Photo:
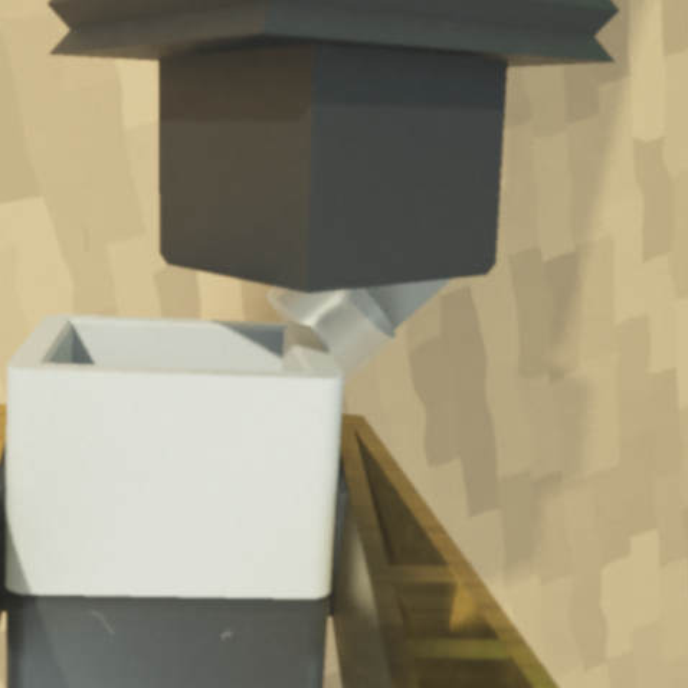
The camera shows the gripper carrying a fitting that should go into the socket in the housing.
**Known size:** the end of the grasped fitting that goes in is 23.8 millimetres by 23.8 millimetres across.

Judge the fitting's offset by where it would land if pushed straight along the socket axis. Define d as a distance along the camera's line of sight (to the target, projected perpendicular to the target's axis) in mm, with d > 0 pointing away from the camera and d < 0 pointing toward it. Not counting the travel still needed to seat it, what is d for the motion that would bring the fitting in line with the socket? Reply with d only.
4.1

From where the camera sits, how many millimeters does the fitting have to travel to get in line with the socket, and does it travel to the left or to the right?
14.5 mm, to the left

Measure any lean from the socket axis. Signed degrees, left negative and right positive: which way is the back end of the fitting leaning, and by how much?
-1.9°

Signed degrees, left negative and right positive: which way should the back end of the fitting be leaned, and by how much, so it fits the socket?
+1.9°

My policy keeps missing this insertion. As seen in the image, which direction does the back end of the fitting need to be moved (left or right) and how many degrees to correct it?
Right, 1.9 degrees
